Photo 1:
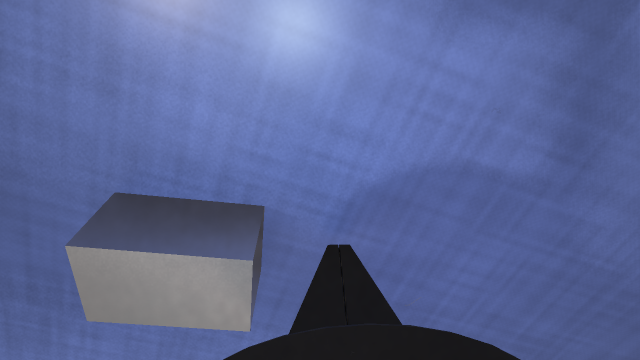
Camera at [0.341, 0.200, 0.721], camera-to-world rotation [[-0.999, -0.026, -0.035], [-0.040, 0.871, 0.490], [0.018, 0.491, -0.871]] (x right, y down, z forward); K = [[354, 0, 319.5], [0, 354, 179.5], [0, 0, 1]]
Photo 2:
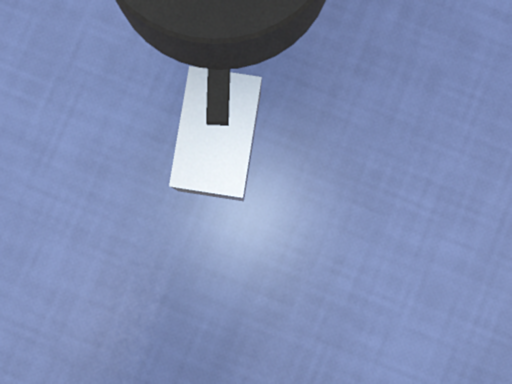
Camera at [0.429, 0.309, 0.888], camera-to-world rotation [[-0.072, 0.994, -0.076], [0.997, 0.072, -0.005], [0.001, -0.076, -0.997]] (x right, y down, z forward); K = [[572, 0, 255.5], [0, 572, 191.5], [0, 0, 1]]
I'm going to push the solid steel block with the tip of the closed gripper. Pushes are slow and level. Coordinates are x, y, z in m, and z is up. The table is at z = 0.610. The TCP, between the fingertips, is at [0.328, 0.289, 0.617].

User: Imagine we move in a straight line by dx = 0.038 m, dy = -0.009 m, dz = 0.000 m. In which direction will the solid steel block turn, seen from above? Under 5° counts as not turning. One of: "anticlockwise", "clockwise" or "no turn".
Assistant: anticlockwise

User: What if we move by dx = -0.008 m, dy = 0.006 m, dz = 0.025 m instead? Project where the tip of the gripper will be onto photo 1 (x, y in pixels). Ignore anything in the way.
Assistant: [367, 315]

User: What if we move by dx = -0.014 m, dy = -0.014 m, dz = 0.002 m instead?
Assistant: [380, 224]
